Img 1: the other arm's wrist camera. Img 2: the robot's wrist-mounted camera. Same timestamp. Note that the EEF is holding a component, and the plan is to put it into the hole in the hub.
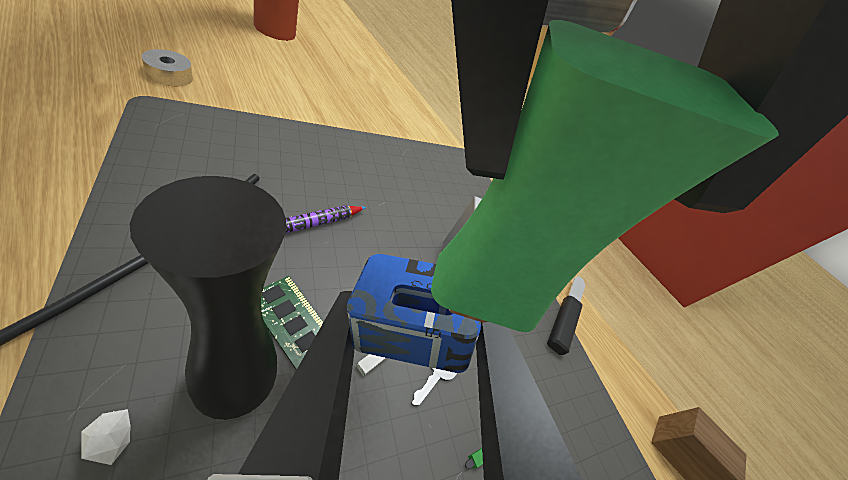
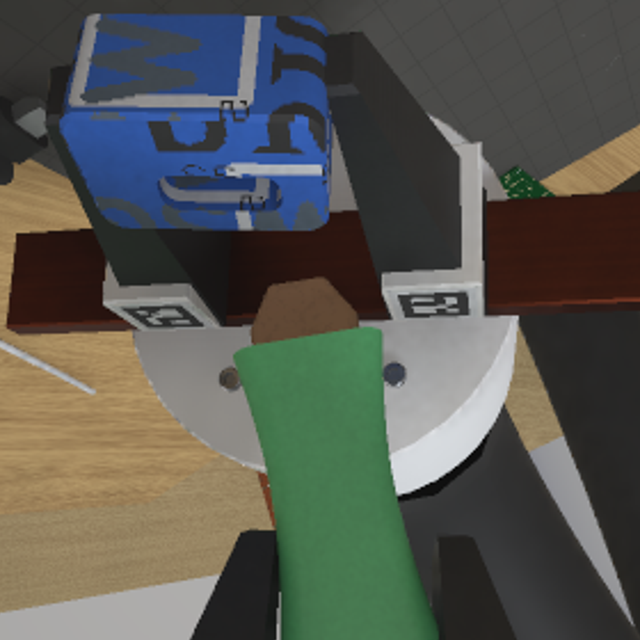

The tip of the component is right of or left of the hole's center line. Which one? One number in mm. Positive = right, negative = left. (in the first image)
9.9

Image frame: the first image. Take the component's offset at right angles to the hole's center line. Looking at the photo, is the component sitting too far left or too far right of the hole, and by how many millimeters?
Too far right, 9.9 mm

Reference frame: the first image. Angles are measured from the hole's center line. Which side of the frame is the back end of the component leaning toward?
Right

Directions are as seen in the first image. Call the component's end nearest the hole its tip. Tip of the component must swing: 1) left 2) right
2

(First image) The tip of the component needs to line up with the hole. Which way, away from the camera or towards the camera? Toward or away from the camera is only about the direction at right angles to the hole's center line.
away

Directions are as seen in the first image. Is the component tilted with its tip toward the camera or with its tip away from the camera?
It's tilted 9° with its tip away from the camera.

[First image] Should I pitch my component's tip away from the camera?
No.
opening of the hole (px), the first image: (423, 299)
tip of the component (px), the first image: (467, 311)
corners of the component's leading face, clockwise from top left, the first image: (450, 299), (486, 311), (485, 323), (448, 311)
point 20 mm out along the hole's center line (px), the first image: (430, 235)
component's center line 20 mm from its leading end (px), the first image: (511, 255)
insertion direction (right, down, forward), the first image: [-0.06, 0.76, 0.65]
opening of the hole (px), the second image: (220, 194)
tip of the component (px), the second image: (297, 285)
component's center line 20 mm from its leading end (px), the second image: (322, 427)
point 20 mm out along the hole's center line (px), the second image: (205, 330)
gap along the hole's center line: 8.6 mm
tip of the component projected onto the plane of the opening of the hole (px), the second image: (300, 232)
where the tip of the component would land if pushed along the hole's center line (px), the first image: (461, 335)

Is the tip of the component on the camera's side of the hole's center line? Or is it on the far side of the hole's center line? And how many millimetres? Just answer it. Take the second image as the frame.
6.0 mm to the far side

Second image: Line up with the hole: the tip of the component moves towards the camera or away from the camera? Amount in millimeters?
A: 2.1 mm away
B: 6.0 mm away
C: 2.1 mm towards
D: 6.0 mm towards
D
